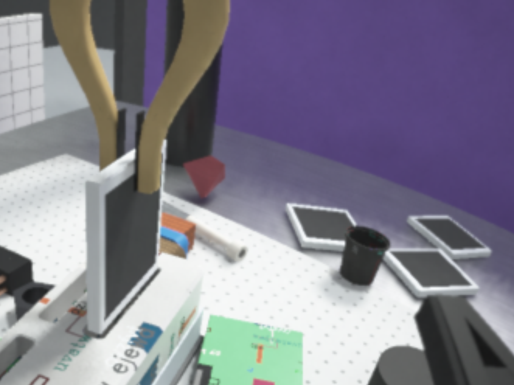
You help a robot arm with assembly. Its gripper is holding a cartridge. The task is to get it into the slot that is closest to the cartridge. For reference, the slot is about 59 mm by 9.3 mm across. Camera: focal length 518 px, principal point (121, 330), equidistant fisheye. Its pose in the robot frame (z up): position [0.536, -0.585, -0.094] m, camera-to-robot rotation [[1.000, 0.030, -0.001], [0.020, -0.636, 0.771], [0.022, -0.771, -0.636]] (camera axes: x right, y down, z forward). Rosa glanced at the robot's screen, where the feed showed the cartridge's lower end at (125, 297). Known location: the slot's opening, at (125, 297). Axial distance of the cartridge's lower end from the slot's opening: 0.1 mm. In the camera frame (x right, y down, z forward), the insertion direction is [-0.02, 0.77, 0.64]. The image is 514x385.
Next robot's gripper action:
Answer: It's lined up and straight, so push it straight in.

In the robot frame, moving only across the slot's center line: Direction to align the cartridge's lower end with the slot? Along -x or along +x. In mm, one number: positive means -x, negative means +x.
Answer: 0

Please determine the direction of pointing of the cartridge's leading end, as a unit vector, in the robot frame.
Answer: [0.00, 0.00, -1.00]

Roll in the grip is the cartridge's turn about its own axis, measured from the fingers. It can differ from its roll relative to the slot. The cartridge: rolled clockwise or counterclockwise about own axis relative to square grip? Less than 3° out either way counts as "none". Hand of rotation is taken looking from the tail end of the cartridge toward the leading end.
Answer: none
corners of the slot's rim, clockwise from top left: (144, 263), (162, 268), (102, 339), (81, 332)
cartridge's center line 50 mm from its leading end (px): (128, 191)
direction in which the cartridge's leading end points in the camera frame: [-0.02, 0.77, 0.64]
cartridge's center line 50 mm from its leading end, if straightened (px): (128, 191)
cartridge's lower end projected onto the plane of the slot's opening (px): (125, 297)
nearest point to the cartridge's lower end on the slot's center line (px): (125, 297)
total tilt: 0°
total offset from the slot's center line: 0 mm
